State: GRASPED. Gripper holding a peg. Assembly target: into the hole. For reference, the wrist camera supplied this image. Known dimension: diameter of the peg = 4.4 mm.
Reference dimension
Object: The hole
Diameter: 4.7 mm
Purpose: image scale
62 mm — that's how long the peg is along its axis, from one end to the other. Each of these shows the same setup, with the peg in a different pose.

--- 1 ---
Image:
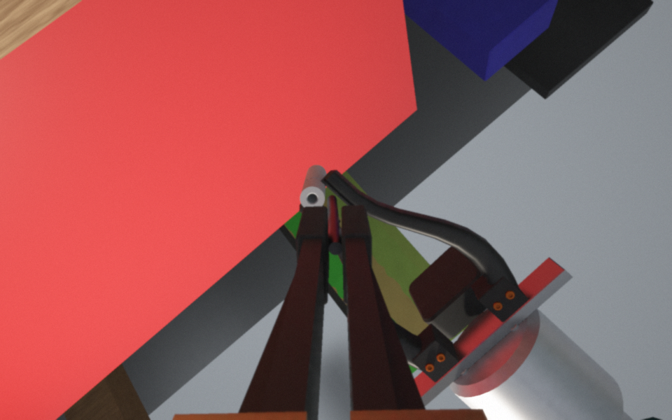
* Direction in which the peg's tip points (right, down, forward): [-0.03, -0.27, 0.96]

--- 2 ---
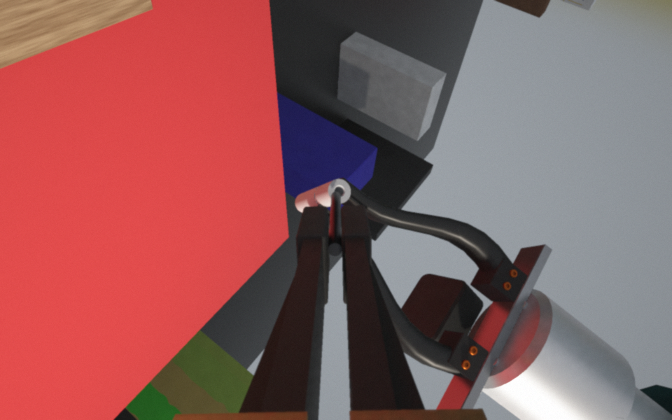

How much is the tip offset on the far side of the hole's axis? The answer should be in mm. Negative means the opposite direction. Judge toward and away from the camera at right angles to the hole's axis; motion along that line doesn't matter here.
-3.6
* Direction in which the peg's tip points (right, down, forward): [0.00, -0.30, 0.95]

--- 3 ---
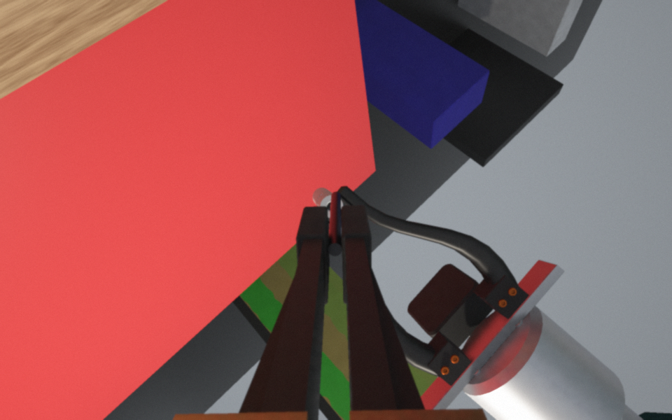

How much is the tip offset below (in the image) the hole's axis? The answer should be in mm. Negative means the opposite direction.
-6.7
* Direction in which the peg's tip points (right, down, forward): [0.00, -0.30, 0.95]

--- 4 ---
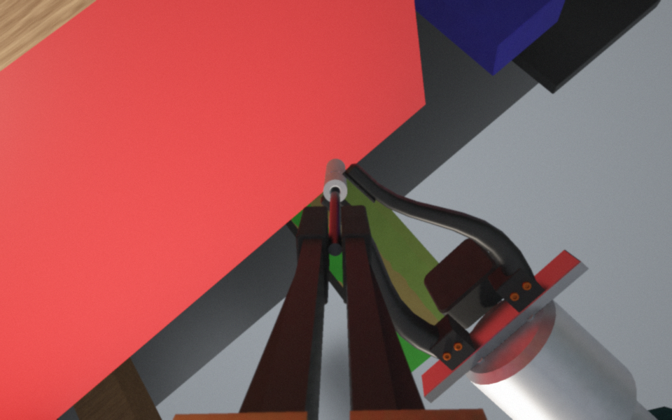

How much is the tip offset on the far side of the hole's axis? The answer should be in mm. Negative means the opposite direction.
0.1
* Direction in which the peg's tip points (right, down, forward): [0.00, -0.30, 0.95]

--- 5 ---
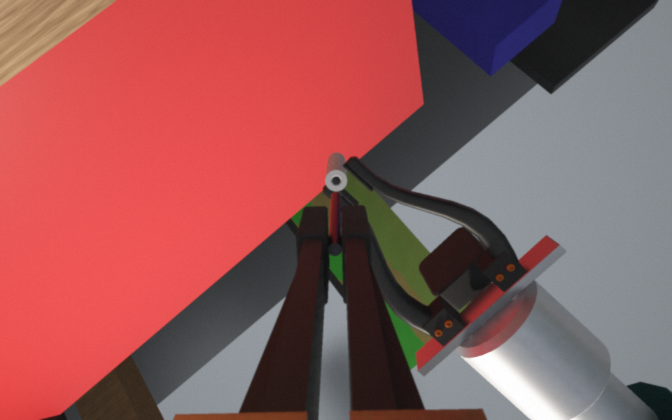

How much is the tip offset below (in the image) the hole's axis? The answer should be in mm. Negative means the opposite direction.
0.0
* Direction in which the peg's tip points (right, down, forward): [0.00, -0.30, 0.95]

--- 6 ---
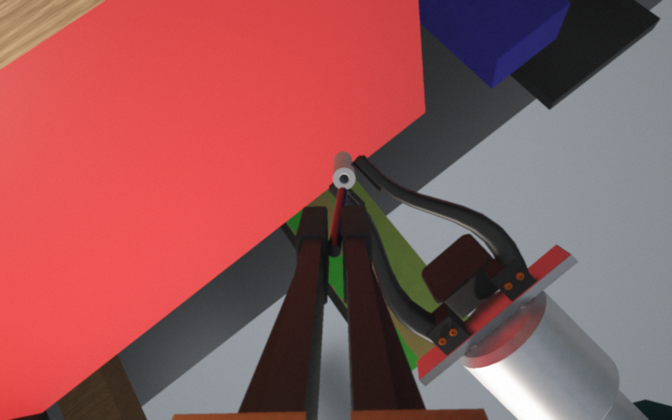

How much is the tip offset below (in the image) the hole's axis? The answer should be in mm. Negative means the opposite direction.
1.0
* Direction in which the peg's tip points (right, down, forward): [0.06, -0.34, 0.94]
